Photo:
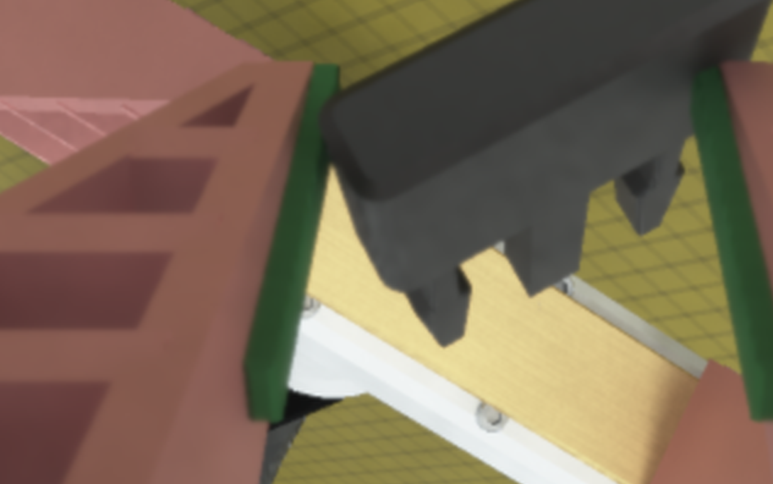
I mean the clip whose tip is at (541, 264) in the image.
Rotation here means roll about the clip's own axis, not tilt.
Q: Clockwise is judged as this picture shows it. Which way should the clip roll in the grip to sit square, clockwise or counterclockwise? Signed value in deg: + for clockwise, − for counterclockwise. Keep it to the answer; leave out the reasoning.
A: 29.7
